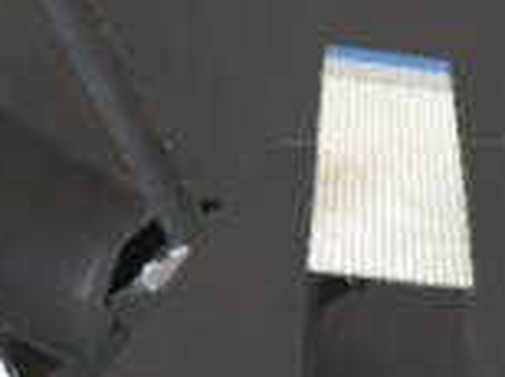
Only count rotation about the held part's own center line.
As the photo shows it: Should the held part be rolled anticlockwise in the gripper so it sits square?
Yes
